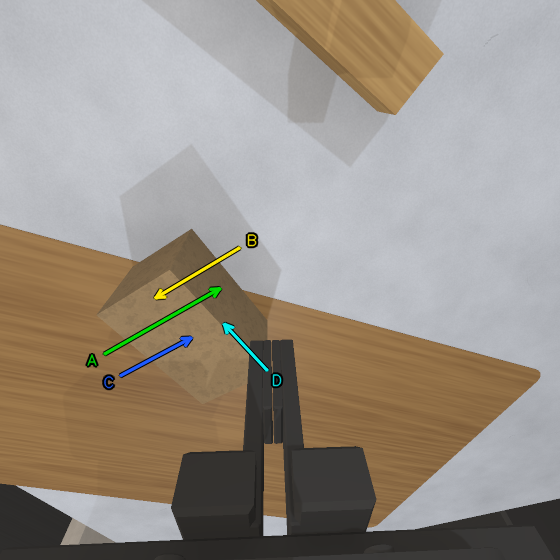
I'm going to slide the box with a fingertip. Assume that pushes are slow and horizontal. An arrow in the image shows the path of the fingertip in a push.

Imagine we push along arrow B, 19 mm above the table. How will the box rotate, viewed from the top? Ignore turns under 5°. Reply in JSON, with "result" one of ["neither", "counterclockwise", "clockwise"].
{"result": "counterclockwise"}
